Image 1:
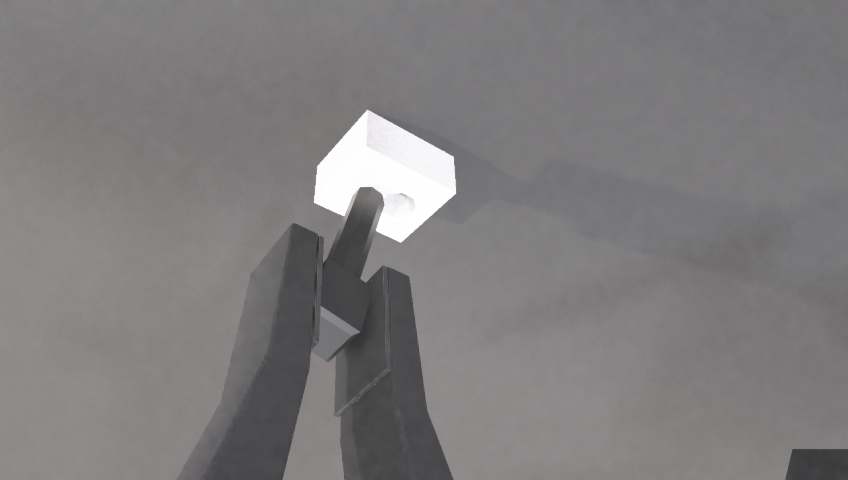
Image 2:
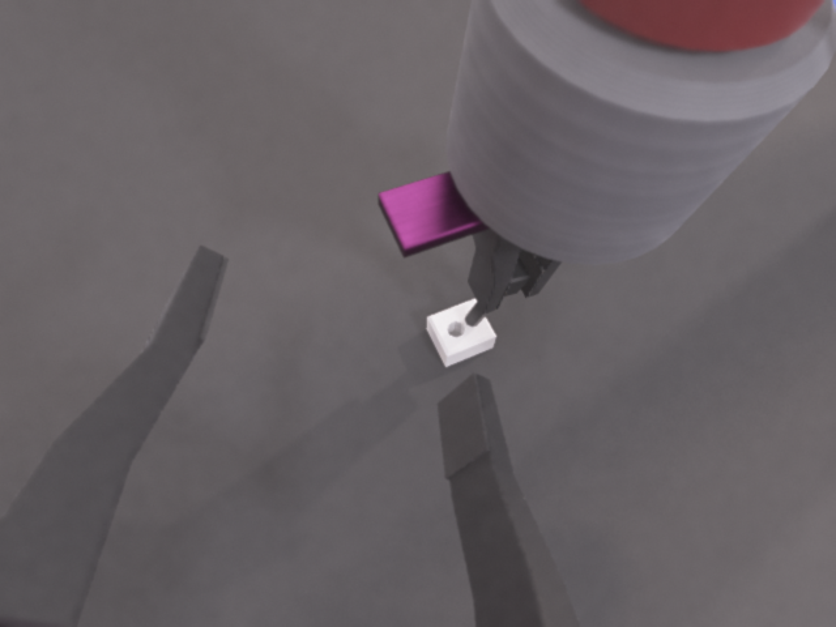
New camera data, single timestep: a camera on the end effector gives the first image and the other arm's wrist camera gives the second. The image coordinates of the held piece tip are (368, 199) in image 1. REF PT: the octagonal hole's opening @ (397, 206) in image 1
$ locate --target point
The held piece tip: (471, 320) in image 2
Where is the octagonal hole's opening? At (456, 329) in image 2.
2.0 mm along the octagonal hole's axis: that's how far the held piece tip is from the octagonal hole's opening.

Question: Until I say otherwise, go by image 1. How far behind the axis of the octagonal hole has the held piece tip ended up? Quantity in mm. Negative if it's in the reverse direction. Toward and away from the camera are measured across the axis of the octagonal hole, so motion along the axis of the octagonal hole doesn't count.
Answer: -4.1

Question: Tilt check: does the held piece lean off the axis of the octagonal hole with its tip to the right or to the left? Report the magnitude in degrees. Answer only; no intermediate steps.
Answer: right, 10 deg

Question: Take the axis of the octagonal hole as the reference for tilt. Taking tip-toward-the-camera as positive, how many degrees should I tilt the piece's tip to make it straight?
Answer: 14 degrees
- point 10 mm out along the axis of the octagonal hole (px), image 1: (397, 239)
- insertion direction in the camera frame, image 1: [-0.02, -0.76, 0.64]
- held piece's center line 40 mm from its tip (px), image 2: (509, 275)
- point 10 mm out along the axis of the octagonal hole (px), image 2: (457, 319)
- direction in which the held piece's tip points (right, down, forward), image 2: [-0.30, 0.46, 0.83]
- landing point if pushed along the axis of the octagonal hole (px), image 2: (470, 322)
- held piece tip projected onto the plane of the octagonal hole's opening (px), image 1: (368, 193)
